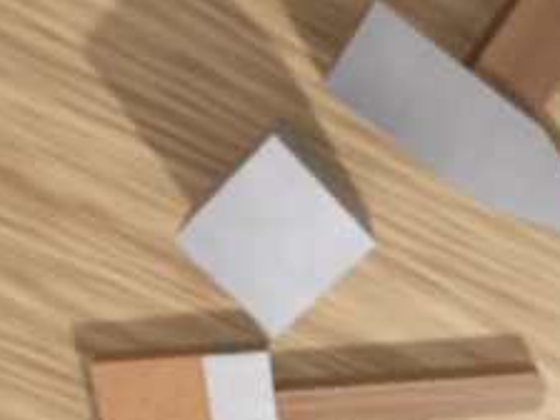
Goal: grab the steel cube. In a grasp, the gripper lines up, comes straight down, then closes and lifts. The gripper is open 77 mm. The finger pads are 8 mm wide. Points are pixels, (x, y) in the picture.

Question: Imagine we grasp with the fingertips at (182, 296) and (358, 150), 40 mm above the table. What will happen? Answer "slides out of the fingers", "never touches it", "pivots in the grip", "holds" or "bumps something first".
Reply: holds
